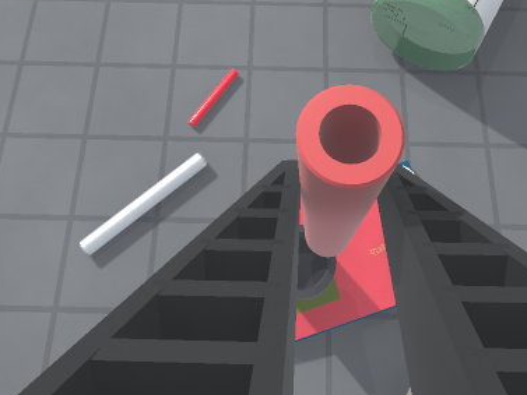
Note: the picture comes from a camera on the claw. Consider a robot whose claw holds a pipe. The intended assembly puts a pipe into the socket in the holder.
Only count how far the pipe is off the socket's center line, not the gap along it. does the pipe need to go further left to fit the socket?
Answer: yes
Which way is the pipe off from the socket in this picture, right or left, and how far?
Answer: Right, 10.3 mm
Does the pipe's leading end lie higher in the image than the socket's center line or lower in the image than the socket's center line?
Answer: Higher
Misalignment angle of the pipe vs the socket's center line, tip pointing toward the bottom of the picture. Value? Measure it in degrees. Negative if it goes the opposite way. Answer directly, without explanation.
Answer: 0
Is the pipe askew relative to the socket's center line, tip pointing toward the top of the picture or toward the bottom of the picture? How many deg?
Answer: 0°
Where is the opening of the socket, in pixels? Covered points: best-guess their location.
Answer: (301,260)
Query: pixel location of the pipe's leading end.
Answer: (327,233)
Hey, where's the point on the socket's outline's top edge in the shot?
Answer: (301,233)
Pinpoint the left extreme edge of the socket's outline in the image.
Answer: (275,260)
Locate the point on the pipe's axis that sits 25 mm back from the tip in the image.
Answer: (329,224)
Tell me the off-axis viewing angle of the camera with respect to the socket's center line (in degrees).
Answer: 5
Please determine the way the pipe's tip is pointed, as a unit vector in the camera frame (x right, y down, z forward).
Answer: [0.04, 0.36, 0.93]
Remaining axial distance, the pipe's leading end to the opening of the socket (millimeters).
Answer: Unclear when looking along the axis: probably 0 to 17 mm. A side view would help.
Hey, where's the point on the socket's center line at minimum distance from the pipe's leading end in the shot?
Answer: (300,258)
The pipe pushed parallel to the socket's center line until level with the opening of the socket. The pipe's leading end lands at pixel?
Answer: (327,236)
